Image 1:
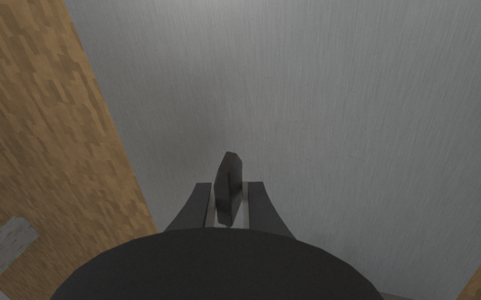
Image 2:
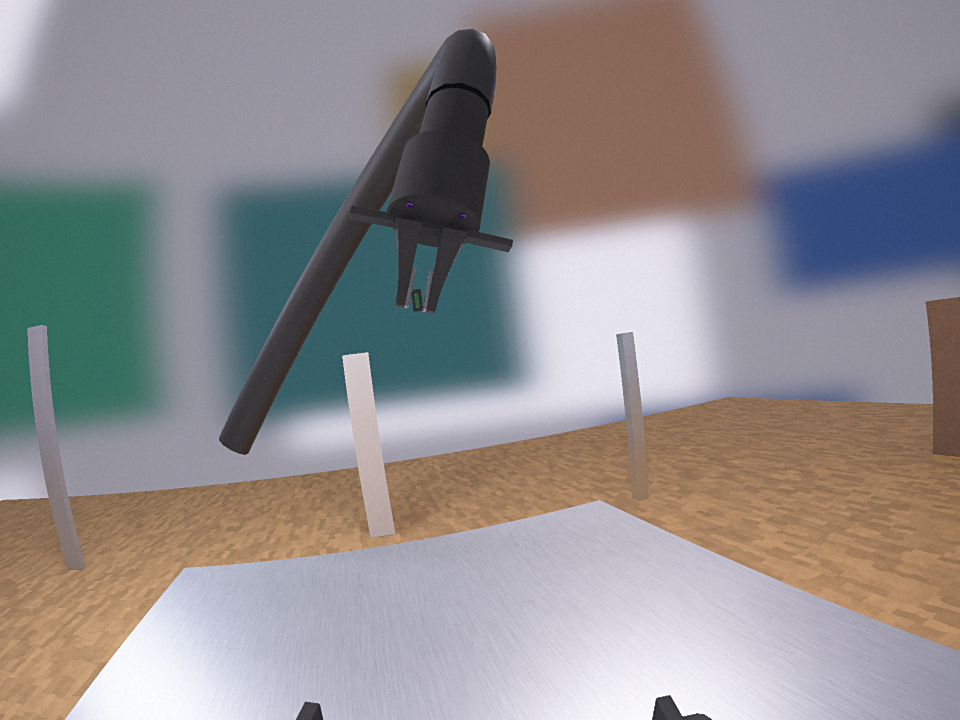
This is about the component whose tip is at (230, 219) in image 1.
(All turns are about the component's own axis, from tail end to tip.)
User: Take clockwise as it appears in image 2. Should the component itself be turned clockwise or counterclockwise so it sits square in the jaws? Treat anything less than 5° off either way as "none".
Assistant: Clockwise
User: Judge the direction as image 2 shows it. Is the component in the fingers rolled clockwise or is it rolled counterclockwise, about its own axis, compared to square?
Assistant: Counterclockwise
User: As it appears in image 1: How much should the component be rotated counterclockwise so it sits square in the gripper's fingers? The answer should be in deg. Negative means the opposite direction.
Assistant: 18
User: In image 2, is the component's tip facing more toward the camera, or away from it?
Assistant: Toward
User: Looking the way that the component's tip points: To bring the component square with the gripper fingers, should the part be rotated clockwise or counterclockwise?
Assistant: Counterclockwise
